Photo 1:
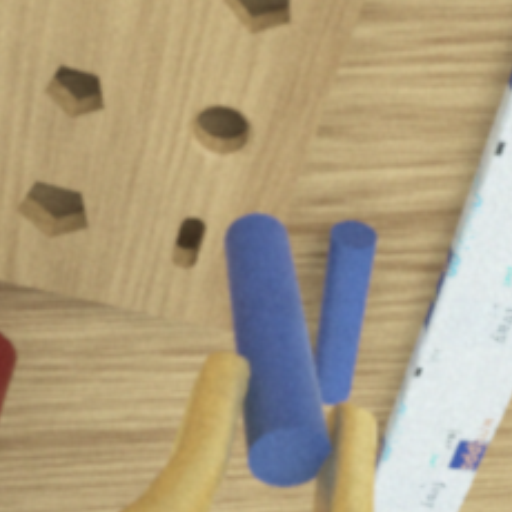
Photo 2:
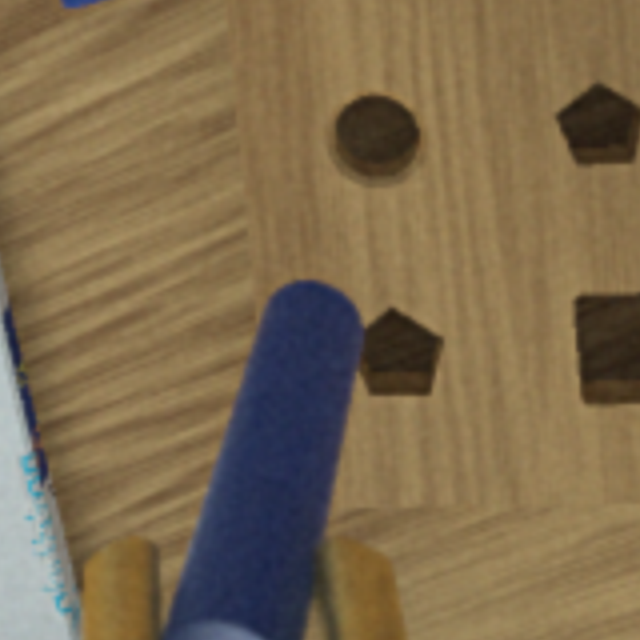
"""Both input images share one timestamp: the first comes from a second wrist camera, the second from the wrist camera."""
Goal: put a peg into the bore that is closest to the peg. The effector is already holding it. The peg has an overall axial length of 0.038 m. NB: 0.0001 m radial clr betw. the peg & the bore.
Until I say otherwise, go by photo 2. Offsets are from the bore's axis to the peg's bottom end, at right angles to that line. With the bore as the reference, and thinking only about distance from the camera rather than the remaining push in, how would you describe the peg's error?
Further from the camera than the target
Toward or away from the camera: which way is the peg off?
Away from the camera
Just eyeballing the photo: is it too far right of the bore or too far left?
It's too far left.
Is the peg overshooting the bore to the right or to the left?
left
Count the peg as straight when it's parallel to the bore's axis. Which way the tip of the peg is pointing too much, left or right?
It points too much to the right.
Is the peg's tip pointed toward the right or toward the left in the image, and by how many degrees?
Toward the right, 4.3°
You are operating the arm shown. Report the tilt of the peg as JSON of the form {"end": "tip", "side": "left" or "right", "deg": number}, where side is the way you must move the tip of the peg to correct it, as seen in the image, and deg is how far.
{"end": "tip", "side": "left", "deg": 4.3}
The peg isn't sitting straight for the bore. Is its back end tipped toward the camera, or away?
Away
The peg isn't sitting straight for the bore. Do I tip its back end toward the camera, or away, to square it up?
Toward
